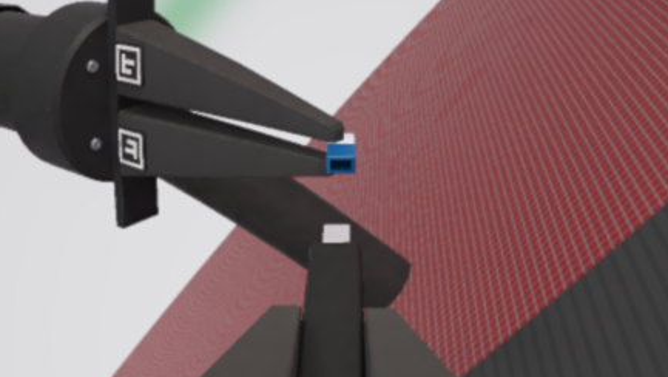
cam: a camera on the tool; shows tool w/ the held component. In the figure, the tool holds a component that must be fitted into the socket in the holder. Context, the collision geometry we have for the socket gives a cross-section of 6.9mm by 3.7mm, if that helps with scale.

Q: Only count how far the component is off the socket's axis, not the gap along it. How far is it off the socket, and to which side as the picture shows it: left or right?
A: 1 mm to the left
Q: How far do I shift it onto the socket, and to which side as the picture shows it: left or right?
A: 1 mm to the right
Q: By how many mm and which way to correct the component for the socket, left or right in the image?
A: 1 mm right
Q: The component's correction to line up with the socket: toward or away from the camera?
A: Toward
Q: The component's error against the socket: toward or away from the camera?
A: Away
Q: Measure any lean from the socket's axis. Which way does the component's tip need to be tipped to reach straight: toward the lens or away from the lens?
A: Away from the lens, by 2.0°.
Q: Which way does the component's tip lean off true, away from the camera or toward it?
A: Toward
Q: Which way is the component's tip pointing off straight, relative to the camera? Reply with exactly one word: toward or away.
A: toward
